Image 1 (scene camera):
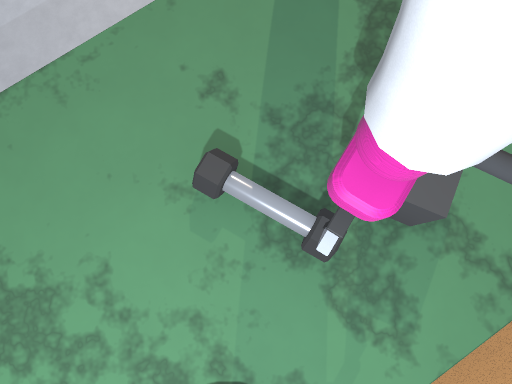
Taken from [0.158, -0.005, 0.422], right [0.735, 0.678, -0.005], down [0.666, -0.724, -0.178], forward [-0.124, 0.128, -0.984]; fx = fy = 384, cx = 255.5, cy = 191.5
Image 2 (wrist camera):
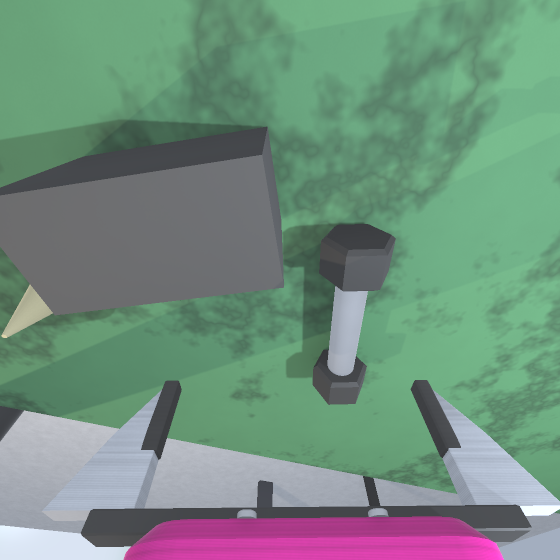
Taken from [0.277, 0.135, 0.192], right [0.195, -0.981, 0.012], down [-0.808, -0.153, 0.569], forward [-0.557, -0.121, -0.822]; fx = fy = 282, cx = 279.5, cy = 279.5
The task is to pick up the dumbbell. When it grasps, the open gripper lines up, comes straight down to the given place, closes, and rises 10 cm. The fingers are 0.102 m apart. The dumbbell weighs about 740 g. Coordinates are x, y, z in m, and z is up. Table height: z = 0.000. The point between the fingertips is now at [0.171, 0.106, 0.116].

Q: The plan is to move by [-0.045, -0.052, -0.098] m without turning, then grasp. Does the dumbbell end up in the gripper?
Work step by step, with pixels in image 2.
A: Open fingertips: [277, 321] and [398, 322]
Their height above the table: 0.018 m
Way in: clear.
The fingers overlap it by 0.016 m from their tips.
Width at the pads: 0.023 m
Once gripped, the pads press on it head-on.
Weight: about 740 g
Center of mass: [346, 325], 0.001 m horizontally from the middle of where it's gripped
The pads can hold that.
Answer: Yes

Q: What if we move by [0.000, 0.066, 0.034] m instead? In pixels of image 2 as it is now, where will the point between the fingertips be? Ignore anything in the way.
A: [100, 455]

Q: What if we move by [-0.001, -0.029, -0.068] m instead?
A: [333, 299]
